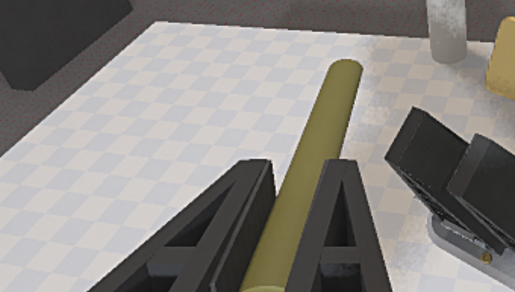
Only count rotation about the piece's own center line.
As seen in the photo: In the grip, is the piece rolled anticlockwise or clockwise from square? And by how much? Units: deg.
5° anticlockwise
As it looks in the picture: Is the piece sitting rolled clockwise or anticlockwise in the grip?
Anticlockwise
